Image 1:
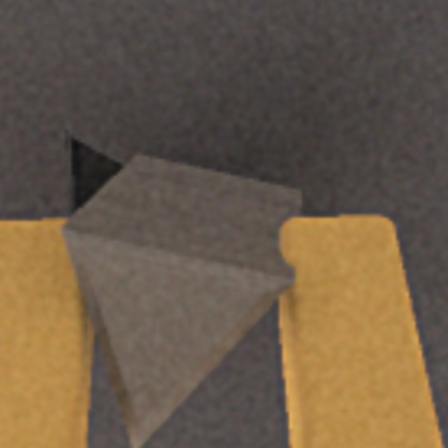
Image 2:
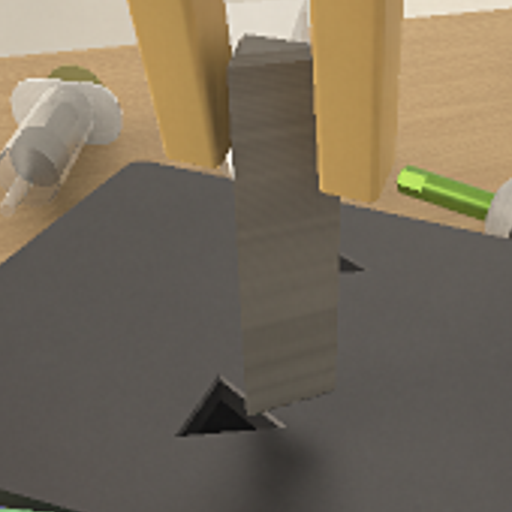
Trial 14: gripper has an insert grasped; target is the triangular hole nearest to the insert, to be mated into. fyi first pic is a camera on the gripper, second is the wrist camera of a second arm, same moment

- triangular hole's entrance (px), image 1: x=121, y=219
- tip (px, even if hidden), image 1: x=210, y=217
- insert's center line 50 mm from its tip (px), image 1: x=169, y=306
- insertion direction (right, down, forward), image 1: [0.02, -0.18, 0.98]
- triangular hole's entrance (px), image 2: x=227, y=411
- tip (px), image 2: x=279, y=394
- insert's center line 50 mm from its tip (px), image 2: x=271, y=98
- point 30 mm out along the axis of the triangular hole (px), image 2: x=224, y=267
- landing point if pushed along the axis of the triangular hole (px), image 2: x=278, y=420
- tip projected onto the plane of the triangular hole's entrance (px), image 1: x=209, y=206
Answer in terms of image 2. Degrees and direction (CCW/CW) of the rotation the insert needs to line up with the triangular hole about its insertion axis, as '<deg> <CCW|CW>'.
17 CW
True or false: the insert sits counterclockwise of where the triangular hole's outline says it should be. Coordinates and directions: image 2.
True.
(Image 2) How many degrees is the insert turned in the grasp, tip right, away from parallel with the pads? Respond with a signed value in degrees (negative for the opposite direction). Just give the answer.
+5
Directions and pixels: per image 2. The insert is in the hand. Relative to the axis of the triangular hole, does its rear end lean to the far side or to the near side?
far side
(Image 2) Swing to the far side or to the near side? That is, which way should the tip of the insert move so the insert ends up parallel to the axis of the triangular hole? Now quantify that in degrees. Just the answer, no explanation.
far side, 5°
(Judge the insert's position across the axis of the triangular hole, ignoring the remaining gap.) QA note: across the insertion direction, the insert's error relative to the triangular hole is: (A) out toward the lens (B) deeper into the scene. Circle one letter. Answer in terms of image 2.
A
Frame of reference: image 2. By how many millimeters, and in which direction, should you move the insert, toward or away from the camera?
2.2 mm away from the camera
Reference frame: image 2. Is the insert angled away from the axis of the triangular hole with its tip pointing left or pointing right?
right
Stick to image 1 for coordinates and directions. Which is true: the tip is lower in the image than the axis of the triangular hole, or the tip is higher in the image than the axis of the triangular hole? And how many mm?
higher, 1.5 mm
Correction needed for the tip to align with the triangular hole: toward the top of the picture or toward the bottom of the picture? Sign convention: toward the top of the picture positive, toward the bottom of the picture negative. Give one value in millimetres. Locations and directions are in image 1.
-1.5
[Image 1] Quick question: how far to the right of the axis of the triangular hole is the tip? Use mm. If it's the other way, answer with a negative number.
+9.6
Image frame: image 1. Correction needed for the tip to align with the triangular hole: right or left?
left
